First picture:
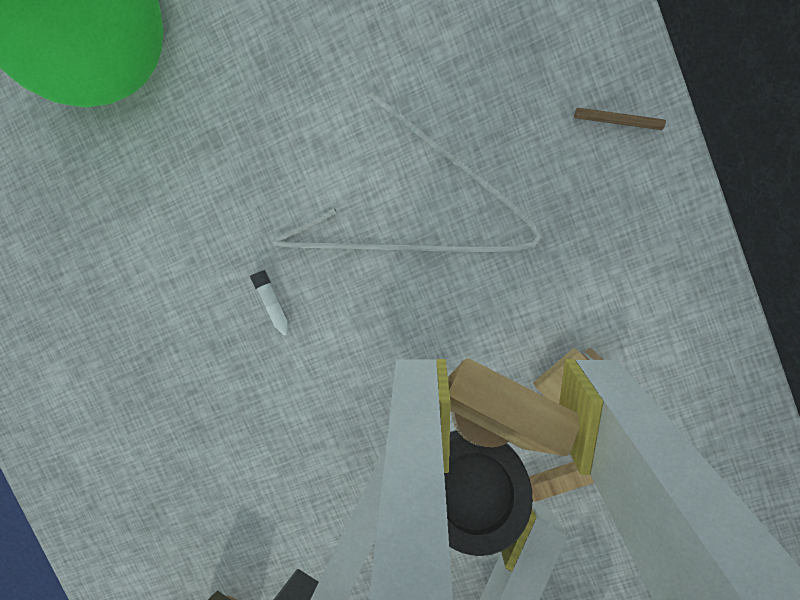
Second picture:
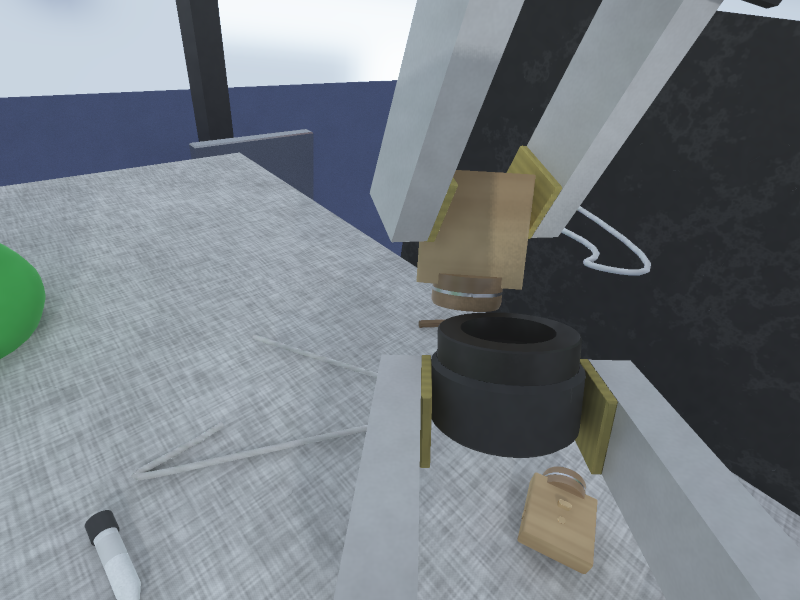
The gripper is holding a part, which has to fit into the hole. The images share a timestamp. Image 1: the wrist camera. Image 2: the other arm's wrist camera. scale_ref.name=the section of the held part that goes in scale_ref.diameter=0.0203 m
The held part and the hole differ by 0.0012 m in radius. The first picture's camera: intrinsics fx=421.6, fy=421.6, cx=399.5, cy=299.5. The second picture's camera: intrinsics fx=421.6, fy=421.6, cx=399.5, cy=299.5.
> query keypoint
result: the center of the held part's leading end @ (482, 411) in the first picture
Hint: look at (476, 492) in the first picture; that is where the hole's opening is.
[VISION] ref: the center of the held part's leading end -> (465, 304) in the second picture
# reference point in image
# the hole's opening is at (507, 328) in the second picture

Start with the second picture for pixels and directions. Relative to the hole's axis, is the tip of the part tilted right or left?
Left

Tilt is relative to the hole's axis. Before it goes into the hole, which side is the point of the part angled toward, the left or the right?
It's angled toward the left.

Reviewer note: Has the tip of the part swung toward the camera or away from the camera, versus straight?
The tip has swung 2.1° toward the camera.

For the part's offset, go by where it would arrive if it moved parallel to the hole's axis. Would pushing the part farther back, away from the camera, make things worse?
Yes

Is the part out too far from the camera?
Yes
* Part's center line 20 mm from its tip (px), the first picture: (497, 409)
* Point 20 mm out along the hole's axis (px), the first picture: (485, 504)
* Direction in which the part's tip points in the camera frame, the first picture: [-0.01, 0.29, 0.96]
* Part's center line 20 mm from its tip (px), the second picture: (471, 236)
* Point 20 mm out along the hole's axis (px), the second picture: (512, 246)
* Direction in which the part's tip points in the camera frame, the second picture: [-0.06, 0.98, 0.19]
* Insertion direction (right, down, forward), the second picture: [-0.01, 0.98, 0.22]
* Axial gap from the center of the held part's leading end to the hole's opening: 0.7 mm
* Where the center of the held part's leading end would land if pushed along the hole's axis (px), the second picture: (465, 306)
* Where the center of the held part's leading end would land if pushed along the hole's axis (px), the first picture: (482, 412)

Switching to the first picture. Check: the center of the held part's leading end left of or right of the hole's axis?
Right

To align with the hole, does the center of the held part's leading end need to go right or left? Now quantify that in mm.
3.2 mm left
